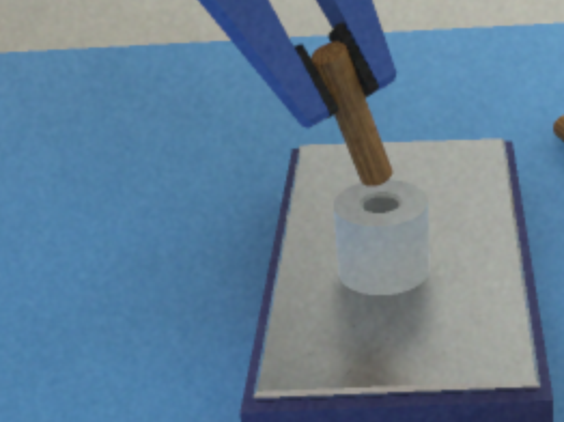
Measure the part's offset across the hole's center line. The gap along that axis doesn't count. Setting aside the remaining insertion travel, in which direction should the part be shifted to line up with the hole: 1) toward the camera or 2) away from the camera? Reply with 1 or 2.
1
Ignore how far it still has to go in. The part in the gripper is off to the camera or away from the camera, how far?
Away from the camera, 1.5 mm.
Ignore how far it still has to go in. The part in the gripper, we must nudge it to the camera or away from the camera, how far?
To the camera, 1.5 mm.
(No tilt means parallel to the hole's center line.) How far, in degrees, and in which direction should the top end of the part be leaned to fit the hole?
14.2° to the right
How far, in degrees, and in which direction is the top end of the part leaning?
14.2° to the left
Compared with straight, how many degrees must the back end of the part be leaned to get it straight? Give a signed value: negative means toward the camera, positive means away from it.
+10.8°
